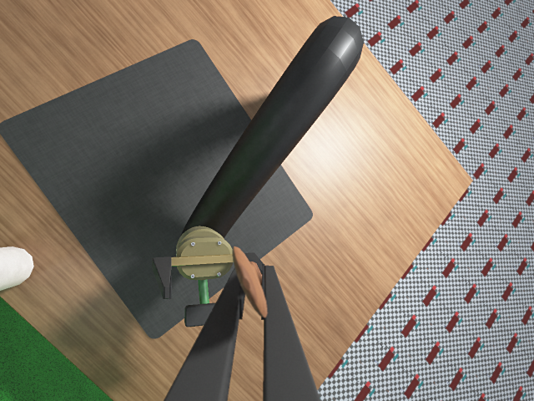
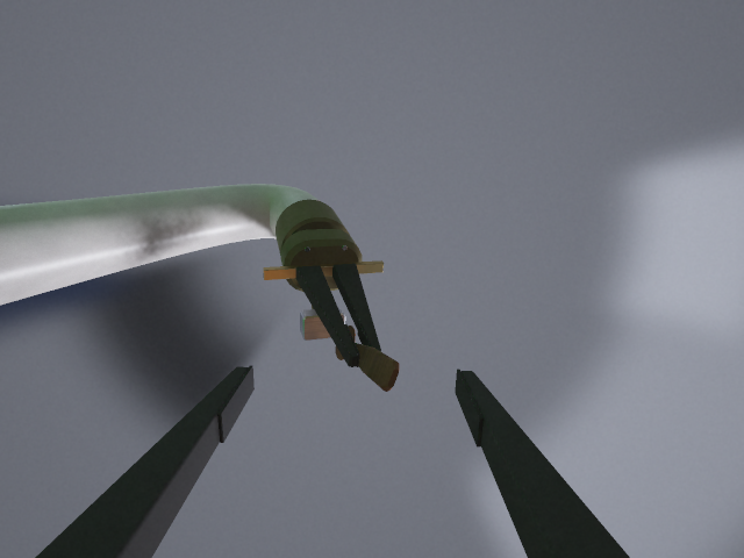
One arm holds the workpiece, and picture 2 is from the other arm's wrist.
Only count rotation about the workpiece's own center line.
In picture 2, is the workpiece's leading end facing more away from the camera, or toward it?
Toward
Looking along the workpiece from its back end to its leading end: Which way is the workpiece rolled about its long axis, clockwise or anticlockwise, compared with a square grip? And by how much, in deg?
26° anticlockwise
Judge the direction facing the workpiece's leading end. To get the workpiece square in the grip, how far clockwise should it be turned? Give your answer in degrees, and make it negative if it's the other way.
-26
